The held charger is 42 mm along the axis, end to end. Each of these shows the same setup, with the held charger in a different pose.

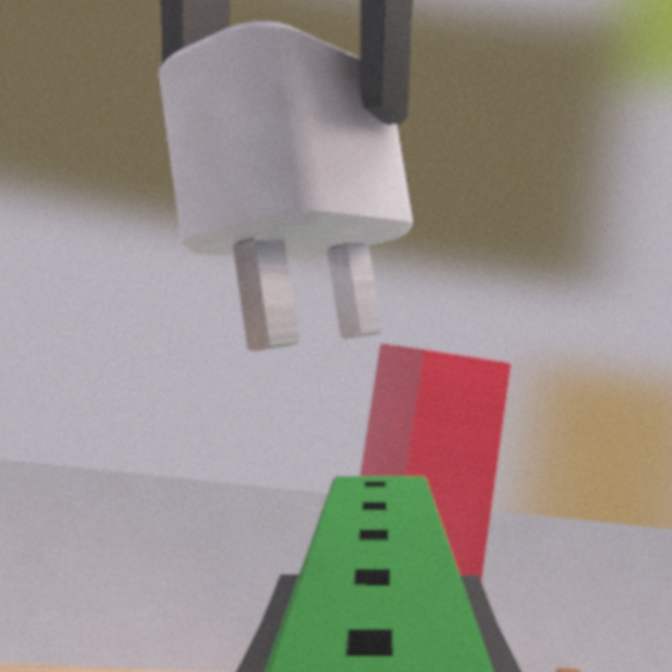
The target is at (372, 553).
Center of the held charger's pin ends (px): (321, 342)

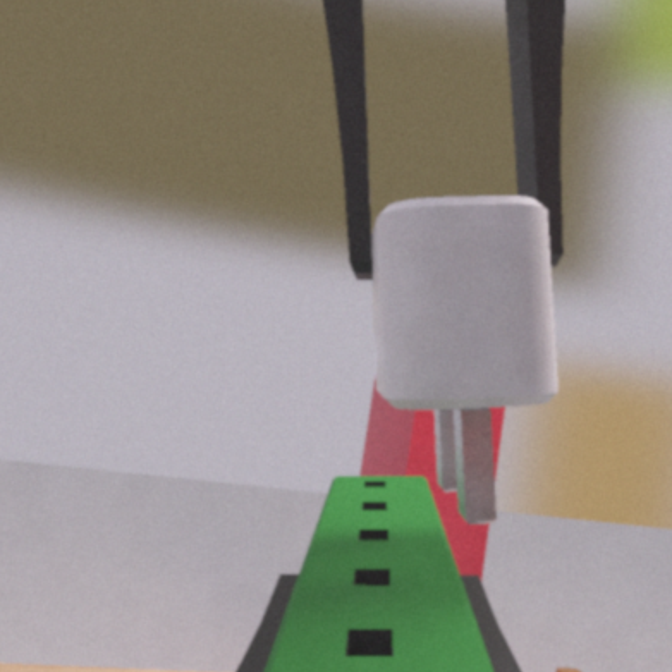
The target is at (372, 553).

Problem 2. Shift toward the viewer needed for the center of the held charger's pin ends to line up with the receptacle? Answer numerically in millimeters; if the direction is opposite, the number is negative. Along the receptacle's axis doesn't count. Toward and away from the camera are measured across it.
+2.1
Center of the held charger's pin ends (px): (463, 502)

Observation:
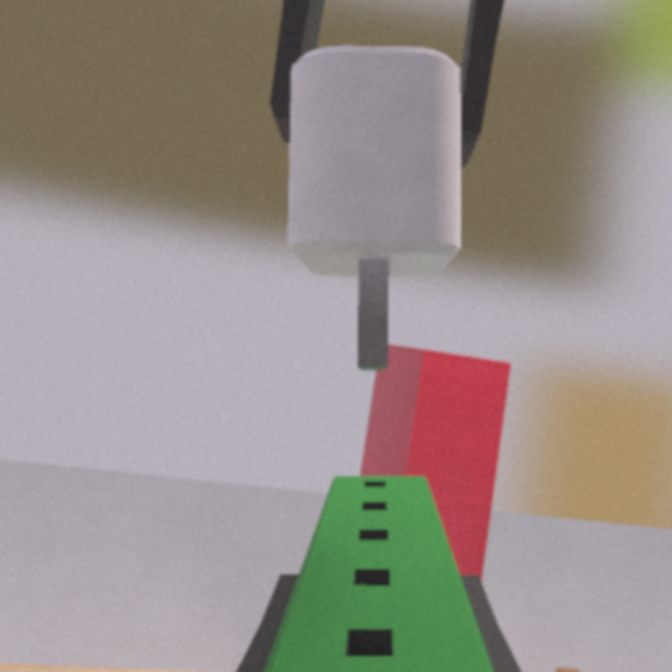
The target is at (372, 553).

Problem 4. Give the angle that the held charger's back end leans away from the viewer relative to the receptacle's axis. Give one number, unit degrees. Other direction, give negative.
0

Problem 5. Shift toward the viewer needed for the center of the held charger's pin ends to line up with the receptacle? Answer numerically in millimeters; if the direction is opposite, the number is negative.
-0.1
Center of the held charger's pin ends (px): (373, 367)

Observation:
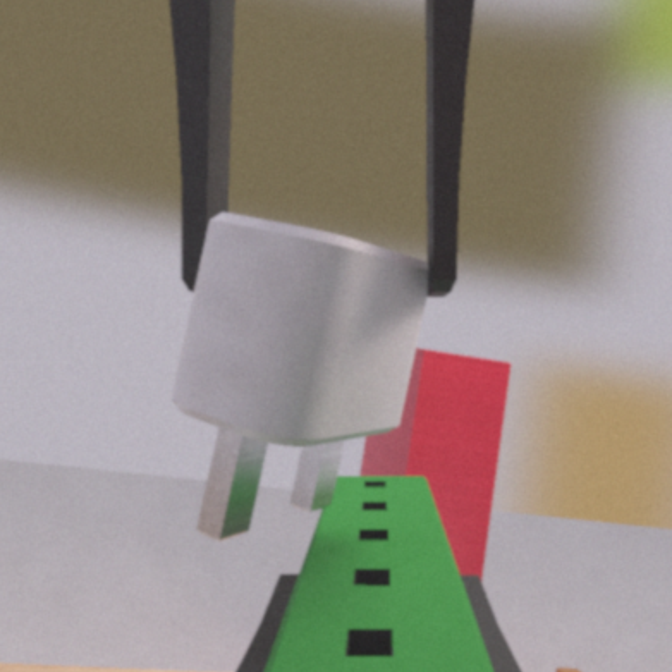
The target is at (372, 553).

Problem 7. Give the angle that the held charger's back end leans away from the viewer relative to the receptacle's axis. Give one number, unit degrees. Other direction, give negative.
-6

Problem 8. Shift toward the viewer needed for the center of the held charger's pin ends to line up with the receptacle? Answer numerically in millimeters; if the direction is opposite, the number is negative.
+3.3
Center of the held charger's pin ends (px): (270, 518)

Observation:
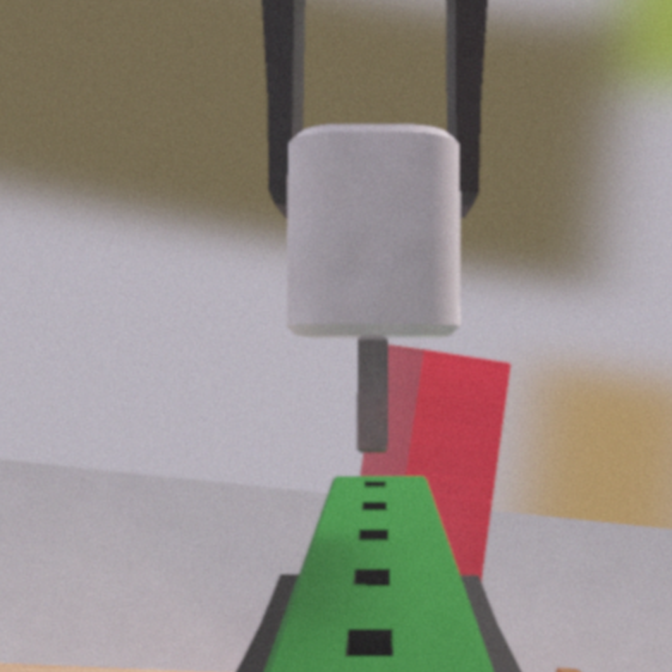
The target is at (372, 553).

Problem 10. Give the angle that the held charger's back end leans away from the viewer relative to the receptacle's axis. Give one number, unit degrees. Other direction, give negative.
0

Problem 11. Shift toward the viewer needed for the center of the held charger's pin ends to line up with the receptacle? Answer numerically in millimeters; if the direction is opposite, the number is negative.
0.0
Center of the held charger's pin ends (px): (373, 439)

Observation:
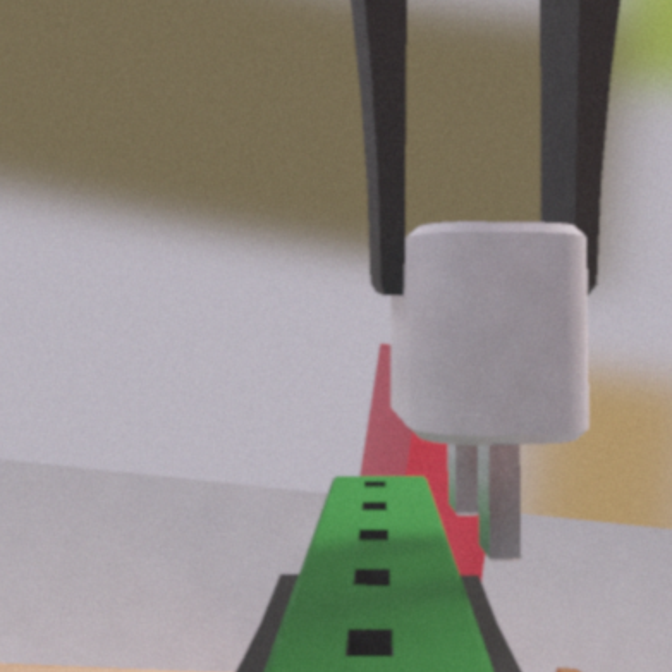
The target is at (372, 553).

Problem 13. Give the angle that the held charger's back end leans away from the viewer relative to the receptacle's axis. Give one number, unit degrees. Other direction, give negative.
-2

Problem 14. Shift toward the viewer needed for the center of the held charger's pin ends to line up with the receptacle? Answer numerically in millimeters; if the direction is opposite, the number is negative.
-0.3
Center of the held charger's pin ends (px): (480, 530)

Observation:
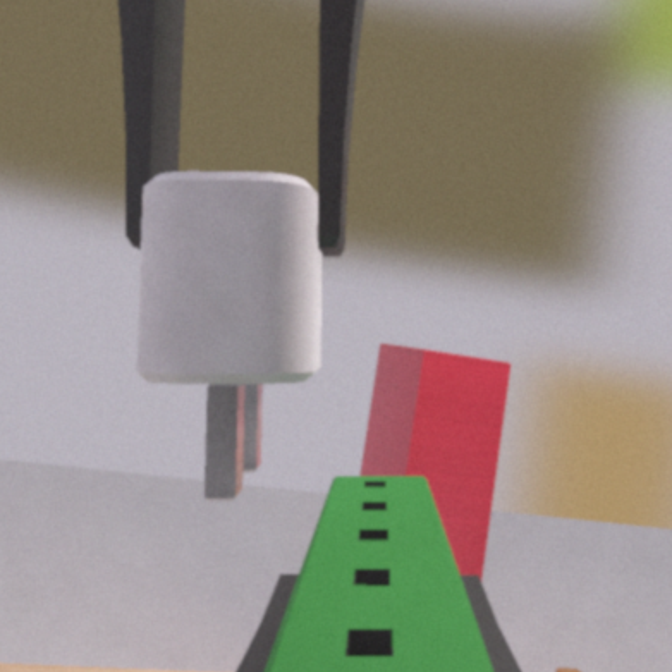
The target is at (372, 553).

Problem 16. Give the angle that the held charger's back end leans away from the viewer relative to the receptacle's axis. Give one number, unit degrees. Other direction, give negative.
0

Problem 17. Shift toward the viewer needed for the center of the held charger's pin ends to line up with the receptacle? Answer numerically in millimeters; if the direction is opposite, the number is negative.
+2.5
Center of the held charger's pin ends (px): (236, 482)

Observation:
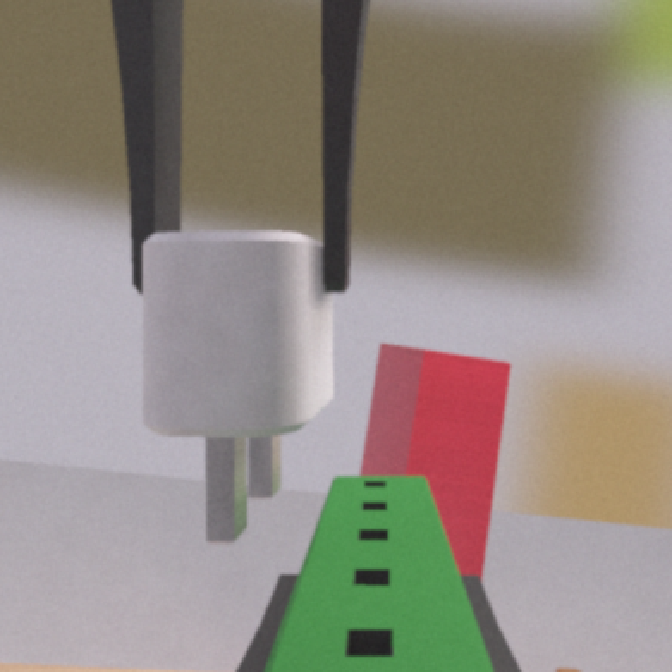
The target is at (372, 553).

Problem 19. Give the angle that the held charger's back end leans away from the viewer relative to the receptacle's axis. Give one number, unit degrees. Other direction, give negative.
-4

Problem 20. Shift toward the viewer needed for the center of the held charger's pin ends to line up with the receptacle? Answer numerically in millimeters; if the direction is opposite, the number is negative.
+8.6
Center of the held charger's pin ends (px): (247, 514)
